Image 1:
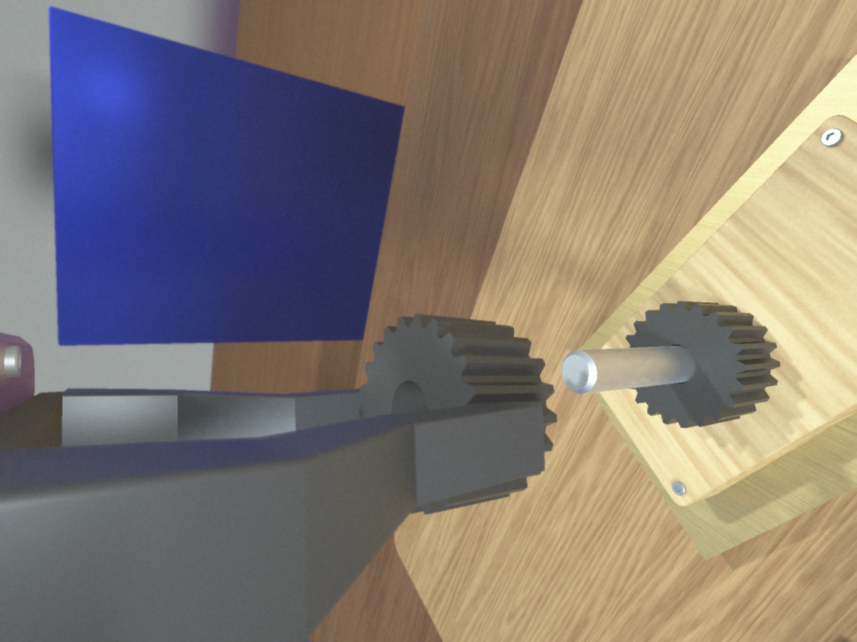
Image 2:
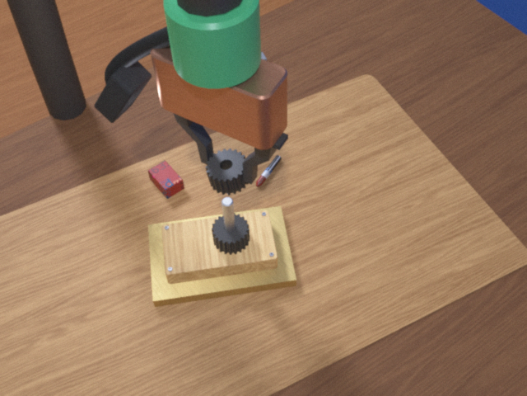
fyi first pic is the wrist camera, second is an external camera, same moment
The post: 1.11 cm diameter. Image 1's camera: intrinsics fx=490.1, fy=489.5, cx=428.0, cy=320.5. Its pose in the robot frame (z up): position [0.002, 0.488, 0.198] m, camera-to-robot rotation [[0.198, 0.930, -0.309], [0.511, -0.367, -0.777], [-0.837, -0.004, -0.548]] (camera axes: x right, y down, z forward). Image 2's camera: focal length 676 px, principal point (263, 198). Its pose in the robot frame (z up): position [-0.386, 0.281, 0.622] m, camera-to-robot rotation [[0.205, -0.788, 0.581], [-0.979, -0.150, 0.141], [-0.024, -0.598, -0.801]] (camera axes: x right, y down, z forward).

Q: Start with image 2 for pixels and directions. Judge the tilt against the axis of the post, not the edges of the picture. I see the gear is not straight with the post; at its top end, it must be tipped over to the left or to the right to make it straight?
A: It must be tipped to the right.
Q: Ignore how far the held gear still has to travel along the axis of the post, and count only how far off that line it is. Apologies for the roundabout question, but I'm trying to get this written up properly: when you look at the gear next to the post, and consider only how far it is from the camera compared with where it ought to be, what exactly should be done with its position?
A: Move it closer to the camera
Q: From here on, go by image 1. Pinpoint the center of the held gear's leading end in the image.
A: (485, 407)
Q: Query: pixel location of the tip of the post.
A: (575, 372)
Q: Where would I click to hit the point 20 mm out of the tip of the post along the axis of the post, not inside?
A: (516, 376)
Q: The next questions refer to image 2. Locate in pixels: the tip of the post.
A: (227, 201)
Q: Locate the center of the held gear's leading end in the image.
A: (230, 178)
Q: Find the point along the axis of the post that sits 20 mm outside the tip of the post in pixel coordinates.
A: (225, 188)
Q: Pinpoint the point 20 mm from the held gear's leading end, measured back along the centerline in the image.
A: (226, 165)
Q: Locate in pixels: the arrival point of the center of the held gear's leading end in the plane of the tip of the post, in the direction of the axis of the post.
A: (231, 196)
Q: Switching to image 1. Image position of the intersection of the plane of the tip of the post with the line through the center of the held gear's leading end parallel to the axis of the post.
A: (571, 397)
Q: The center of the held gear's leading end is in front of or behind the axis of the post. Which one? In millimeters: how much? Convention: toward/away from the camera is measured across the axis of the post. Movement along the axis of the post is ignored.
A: Behind, 2 mm
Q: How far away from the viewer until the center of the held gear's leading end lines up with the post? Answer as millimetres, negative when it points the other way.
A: -2
